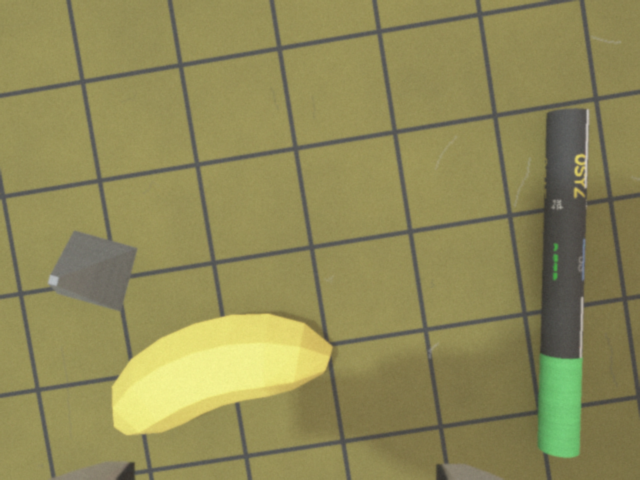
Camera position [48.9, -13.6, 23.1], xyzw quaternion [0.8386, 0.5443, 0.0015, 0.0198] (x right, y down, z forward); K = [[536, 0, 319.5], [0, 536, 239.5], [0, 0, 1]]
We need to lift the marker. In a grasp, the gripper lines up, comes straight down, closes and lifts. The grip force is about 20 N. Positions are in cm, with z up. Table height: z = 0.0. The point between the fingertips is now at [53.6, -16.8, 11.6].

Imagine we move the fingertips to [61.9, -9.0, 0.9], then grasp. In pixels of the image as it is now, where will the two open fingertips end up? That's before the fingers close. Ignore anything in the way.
[477, 459] and [636, 460]

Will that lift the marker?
No.

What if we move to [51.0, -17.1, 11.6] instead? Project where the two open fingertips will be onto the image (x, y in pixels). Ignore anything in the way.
[72, 375] and [373, 377]

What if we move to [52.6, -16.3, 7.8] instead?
[183, 375] and [411, 376]

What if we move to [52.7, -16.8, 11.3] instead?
[123, 435] and [417, 437]
